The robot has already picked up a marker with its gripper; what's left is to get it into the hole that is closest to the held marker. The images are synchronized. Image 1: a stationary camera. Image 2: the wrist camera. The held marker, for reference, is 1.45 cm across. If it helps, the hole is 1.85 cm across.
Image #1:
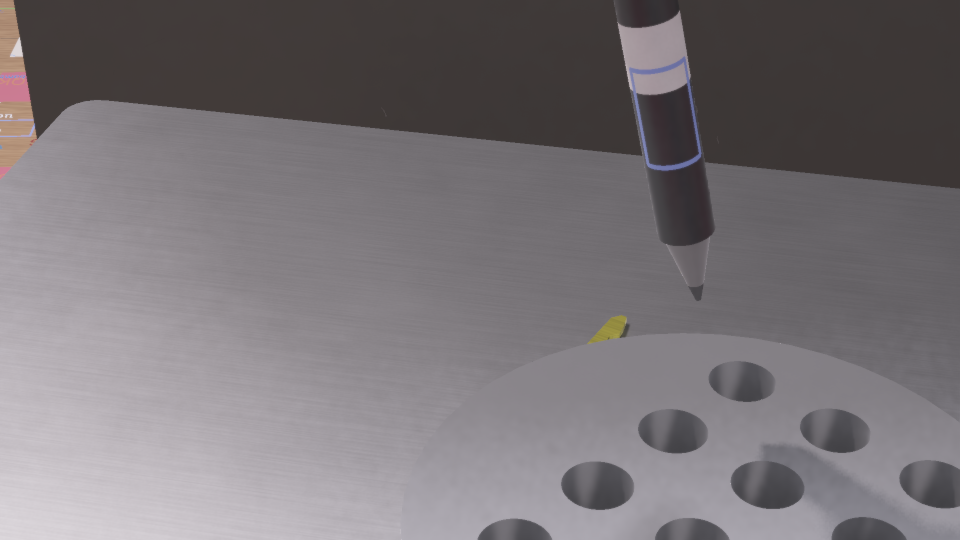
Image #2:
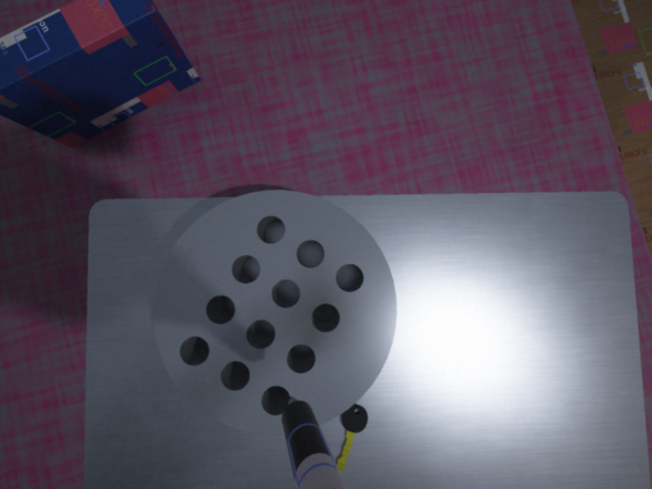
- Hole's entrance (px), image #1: [673, 430]
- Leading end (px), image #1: [698, 299]
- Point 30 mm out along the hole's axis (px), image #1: [681, 338]
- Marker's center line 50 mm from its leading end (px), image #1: [667, 126]
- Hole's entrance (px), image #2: [301, 358]
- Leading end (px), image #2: [291, 398]
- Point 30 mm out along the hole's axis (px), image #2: [297, 376]
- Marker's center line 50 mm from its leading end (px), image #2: [309, 454]
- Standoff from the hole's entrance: 36.6 mm
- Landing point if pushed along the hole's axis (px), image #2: [296, 372]
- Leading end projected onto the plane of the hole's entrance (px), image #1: [687, 411]
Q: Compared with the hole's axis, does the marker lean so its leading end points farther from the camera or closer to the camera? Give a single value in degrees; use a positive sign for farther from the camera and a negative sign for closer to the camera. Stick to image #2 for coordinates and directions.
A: 3
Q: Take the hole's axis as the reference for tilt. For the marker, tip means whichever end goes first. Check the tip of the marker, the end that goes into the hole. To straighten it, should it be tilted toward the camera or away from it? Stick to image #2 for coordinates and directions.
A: Toward the camera
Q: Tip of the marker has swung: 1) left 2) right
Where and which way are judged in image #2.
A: 1
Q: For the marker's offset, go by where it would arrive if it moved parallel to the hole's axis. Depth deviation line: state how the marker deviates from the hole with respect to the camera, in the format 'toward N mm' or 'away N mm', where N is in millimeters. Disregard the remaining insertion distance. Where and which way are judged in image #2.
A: away 9.2 mm
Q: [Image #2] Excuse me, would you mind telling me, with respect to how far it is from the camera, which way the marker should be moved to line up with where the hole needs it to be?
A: Nearer the camera
